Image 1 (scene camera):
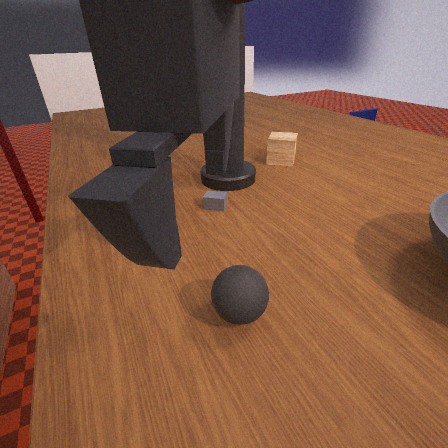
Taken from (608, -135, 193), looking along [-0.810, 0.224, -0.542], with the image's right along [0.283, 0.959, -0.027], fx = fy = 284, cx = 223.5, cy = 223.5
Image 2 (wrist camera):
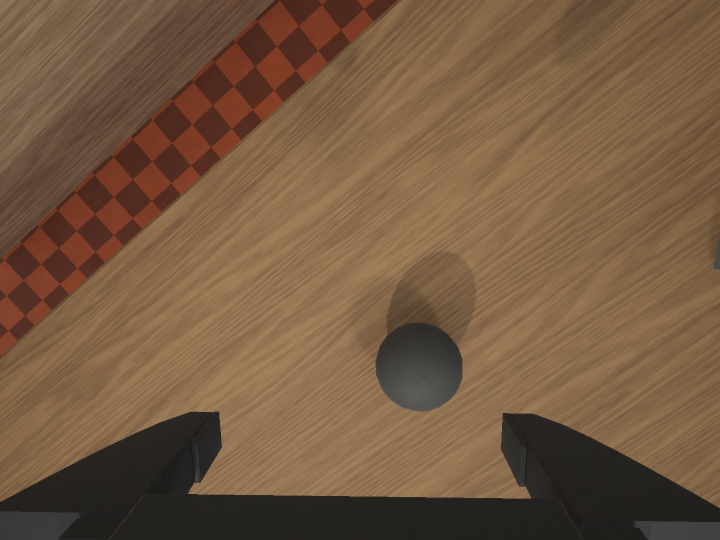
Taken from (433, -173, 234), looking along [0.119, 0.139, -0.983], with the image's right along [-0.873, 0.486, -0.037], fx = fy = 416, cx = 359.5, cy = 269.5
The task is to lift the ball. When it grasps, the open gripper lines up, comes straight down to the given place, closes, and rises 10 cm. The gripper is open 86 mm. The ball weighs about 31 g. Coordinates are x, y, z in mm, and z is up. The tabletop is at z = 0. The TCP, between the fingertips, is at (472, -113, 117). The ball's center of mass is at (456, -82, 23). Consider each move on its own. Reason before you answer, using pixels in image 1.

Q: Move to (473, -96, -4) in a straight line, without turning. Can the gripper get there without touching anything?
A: Path of the gripper's tip: (196, 206) to (229, 337)
Height above the table: 117 mm to -4 mm
After 85 mm, a finger hits the ball at (239, 267).
Answer: No

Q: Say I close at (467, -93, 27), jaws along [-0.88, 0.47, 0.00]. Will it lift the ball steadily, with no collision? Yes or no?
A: Open fingertips: (218, 355) and (240, 265)
Their height above the table: 27 mm
Way in: clear.
The fingers overlap it by 19 mm from their tips.
Width at the pads: 44 mm
Once gripped, the pads press on it about 10° from head-on.
Weight: about 31 g
Center of mass: (239, 294), 4 mm horizontally from the middle of where it's gripped
The pads can hold that.
Answer: Yes
